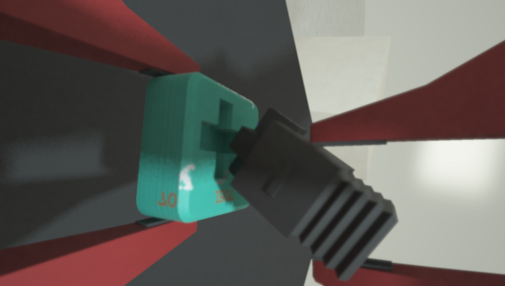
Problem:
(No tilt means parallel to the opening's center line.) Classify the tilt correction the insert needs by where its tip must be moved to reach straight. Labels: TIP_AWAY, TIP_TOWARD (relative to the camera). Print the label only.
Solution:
TIP_TOWARD

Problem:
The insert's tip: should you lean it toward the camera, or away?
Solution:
toward

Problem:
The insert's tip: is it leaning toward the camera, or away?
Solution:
away

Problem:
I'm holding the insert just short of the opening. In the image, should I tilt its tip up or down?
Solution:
Down

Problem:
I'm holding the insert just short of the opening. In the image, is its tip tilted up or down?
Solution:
Up

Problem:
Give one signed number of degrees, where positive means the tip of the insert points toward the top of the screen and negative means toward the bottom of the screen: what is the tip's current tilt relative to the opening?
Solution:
34

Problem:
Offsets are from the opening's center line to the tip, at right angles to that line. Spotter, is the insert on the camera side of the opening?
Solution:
No

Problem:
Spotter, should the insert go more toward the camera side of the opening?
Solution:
Yes

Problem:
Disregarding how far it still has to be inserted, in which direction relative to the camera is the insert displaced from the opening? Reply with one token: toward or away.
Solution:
away
